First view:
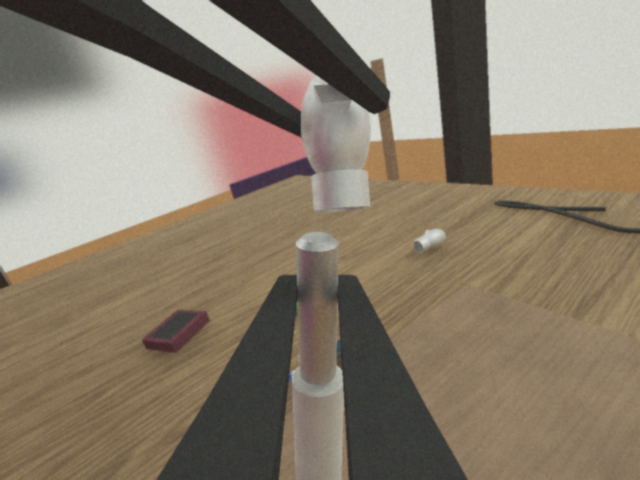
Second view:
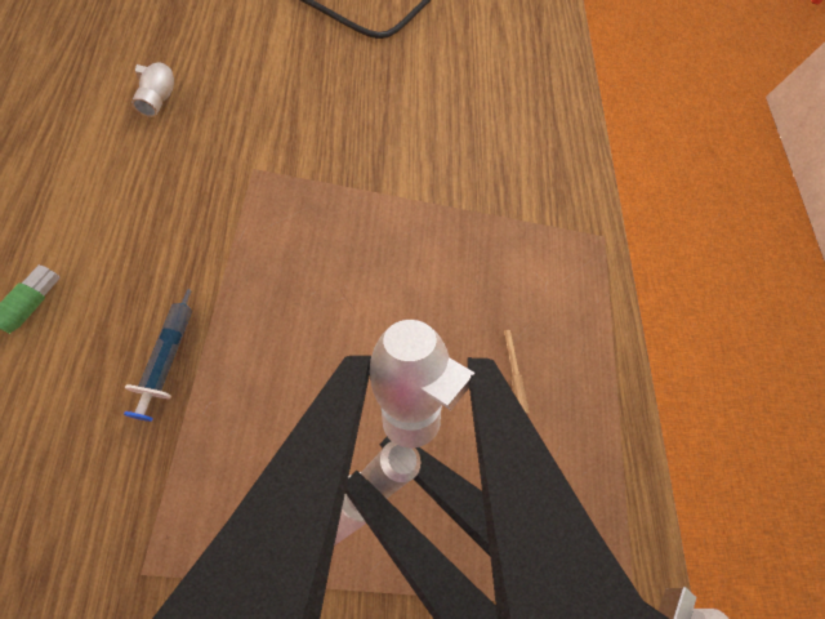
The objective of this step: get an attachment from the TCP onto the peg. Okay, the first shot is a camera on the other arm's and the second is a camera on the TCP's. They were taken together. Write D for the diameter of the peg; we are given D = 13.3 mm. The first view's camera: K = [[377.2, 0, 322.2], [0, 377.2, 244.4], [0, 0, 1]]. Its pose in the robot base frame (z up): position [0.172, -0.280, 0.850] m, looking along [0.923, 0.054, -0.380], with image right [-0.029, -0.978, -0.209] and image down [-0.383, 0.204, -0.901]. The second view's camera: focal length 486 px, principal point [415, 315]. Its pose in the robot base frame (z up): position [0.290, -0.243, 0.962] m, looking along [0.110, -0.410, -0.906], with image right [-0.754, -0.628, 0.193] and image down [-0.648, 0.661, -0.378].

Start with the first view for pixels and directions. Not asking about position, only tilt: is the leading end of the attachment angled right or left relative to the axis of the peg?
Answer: Right
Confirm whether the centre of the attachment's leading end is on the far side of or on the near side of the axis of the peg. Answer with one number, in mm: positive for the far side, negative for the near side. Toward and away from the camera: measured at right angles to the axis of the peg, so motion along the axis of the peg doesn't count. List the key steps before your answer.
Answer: The first view: leading end at [341, 209], peg at [317, 237]
The second view: leading end at [411, 421], peg at [402, 458]
Let g be the gap along the axis, d the offset away from the first view's camera, and s the offset to the right in the first view
s ≈ 7.7 mm
In the first view it looks 8.6 mm out along the axis: 0.93 g + 0.36 d - 0.01 s = 8.6
In the second view it looks -6.5 mm across the axis (down is positive): -1.0 d - 0.1 s = -6.5
Solving: g = 7.1 mm, d = 5.7 mm
Answer: 5.7
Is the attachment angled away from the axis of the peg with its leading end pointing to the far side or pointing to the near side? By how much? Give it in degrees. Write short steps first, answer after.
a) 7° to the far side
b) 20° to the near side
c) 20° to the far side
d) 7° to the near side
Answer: If it were straight, the attachment would be seen about 73° from end-on
It's seen about 93° from end-on
Its rear end leans 93 - 73 = 20° to the far side, so its leading end points to the near side
Answer: b
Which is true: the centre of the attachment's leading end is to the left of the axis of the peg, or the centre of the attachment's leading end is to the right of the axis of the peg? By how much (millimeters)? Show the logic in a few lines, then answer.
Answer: Leading end at [341, 209], peg at [317, 237]
Gap along the axis ≈ 7.1 mm
Pushed straight on, it lands at [341, 230]
Its miss has a component of 24.3 px right
Scale that way ≈ 3.15 px/mm
Offset = 24.3 / 3.15 = 7.7 mm
Answer: Right, 7.7 mm
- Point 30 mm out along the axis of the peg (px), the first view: [316, 137]
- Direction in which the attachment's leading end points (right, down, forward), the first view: [0.08, 1.00, 0.04]
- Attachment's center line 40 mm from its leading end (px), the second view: [409, 341]
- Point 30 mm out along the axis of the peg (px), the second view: [436, 427]
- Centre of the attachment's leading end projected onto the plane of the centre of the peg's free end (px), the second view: [404, 429]
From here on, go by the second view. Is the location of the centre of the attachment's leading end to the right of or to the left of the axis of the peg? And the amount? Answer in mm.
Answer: Right, 0.5 mm
